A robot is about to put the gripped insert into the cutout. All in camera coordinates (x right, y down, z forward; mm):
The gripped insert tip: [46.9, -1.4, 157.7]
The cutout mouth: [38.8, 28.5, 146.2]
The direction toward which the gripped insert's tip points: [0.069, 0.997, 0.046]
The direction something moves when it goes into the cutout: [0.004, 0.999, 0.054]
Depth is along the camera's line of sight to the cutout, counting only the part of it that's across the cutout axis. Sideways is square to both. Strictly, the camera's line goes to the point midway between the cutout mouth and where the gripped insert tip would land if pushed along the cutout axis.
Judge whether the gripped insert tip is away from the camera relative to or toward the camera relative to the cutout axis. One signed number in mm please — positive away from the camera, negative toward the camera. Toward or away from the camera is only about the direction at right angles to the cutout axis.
+14.8
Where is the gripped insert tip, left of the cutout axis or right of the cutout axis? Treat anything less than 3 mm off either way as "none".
Right
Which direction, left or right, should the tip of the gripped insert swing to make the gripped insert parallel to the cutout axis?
Left
